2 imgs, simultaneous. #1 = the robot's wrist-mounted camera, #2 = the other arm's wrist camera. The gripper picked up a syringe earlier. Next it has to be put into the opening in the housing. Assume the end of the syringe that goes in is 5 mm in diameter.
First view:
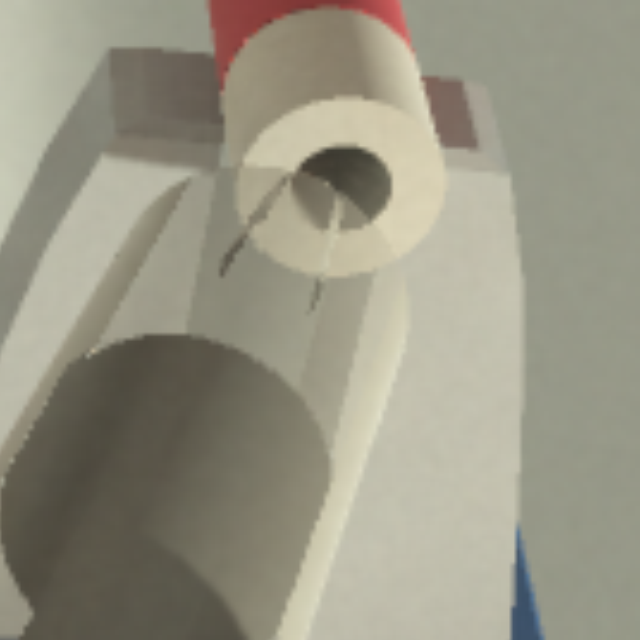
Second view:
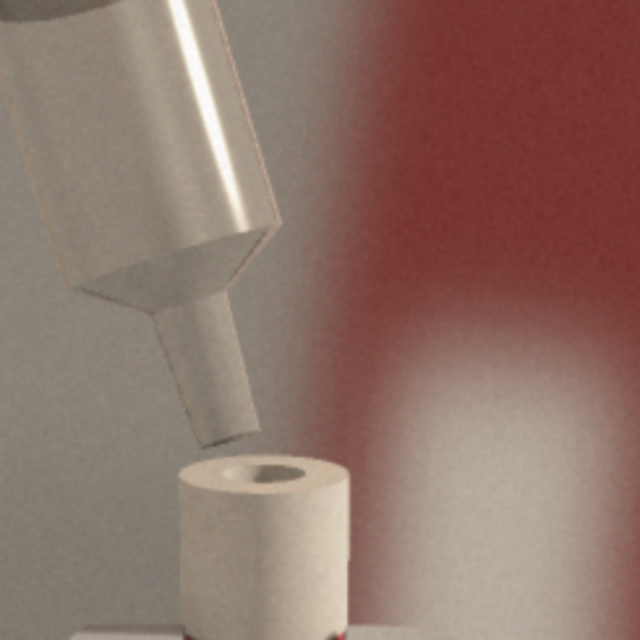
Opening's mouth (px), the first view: (340, 189)
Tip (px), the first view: (303, 208)
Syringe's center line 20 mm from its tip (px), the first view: (226, 374)
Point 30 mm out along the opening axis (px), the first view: (415, 547)
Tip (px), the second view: (229, 439)
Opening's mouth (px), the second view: (264, 473)
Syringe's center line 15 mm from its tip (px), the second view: (160, 213)
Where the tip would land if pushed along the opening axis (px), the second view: (229, 473)
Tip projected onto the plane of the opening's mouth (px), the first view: (299, 186)
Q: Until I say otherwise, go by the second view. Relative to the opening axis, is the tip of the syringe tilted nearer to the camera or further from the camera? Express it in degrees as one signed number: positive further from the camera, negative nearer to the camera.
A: -7
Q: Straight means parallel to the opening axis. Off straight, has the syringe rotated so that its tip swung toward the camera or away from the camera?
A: Toward the camera
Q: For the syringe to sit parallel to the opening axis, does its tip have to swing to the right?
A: No
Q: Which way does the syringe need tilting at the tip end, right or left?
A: Left
